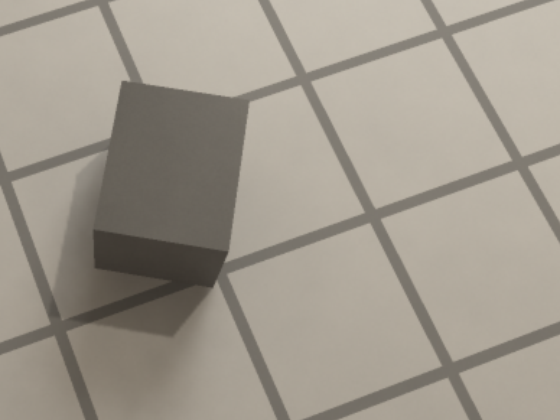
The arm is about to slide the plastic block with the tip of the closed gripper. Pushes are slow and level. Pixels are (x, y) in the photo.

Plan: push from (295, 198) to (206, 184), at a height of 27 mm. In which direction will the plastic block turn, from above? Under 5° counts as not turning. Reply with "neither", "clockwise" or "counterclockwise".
neither
